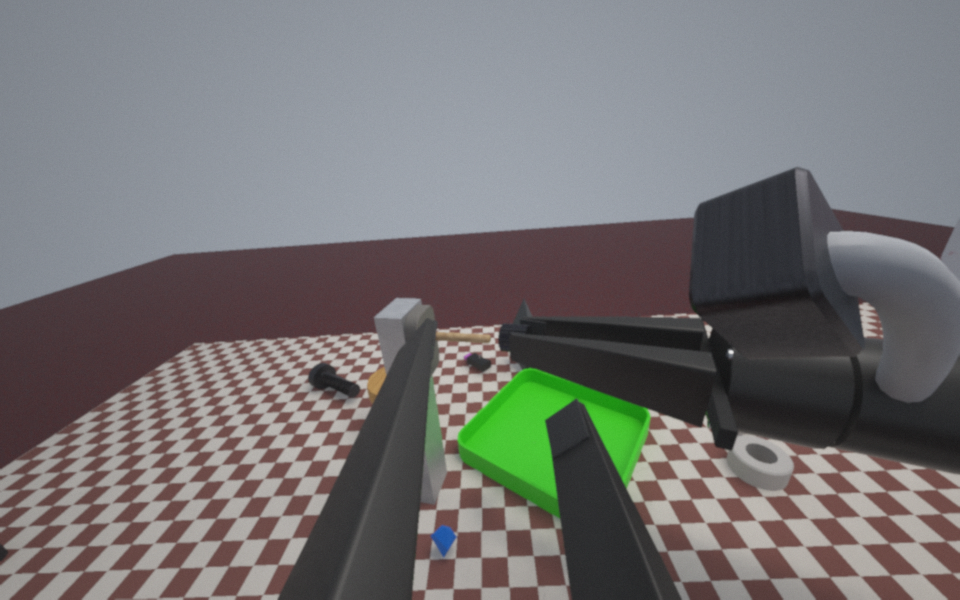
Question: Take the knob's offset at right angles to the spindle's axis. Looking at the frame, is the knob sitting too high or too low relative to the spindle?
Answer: Too high

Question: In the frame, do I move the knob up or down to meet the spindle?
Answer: down

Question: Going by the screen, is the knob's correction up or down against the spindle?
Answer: The correction is down on the screen.

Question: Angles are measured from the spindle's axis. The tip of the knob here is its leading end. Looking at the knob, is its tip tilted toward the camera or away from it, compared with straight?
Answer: away

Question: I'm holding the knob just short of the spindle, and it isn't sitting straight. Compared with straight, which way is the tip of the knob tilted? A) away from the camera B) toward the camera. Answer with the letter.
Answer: A
